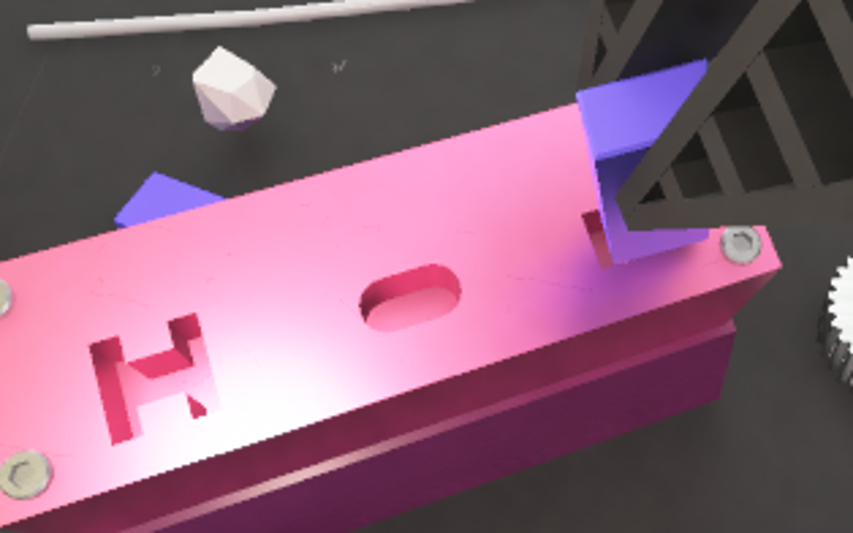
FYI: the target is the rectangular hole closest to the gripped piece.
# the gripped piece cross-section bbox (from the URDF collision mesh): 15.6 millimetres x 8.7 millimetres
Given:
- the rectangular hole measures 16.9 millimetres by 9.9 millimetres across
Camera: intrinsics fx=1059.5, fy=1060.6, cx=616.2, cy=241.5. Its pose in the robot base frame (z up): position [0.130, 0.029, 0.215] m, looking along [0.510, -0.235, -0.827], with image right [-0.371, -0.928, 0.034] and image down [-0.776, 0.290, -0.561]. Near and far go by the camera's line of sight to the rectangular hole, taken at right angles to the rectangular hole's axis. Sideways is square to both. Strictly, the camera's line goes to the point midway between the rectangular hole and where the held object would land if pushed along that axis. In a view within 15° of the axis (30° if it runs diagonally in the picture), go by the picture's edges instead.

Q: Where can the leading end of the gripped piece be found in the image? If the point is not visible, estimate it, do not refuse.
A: [653, 227]

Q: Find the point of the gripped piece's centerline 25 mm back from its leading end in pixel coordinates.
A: [652, 180]

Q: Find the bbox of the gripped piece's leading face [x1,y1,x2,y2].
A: [604, 194, 703, 261]

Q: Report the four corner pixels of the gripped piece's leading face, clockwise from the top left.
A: [604, 217], [690, 194], [703, 238], [616, 261]

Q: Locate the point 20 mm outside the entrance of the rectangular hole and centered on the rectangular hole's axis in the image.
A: [661, 181]

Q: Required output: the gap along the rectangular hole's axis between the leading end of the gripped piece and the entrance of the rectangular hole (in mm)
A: 1.6 mm

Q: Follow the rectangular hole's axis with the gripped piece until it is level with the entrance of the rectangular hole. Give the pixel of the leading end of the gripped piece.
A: [652, 231]

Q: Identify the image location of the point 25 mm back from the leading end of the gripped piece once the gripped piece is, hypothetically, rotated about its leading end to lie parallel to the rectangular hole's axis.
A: [684, 169]

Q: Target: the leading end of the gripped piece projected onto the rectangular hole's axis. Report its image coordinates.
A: [641, 223]

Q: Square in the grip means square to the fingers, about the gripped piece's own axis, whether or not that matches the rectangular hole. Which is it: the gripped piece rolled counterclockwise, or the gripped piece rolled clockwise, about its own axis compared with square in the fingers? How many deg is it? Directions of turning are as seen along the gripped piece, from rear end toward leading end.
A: clockwise, 6°

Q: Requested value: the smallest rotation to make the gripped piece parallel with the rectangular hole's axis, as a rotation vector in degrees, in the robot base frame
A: [11, 0, 3]

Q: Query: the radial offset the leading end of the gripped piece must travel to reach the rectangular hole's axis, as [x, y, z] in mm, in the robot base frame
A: [1.3, 1.7, 0.4]

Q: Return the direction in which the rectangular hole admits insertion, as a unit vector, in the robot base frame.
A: [0.29, 0.00, -0.96]

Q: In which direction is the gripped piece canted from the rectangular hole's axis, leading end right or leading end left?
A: right

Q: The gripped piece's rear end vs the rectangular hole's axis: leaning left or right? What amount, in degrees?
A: left, 8°

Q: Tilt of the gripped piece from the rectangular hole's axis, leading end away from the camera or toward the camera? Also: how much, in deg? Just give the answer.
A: away, 8°

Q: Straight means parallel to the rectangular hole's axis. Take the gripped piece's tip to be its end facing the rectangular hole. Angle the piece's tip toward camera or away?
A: toward

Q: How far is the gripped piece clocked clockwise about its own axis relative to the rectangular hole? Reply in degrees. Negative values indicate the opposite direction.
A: 6

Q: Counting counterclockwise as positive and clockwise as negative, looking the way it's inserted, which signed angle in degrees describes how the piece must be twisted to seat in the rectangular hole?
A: 6°
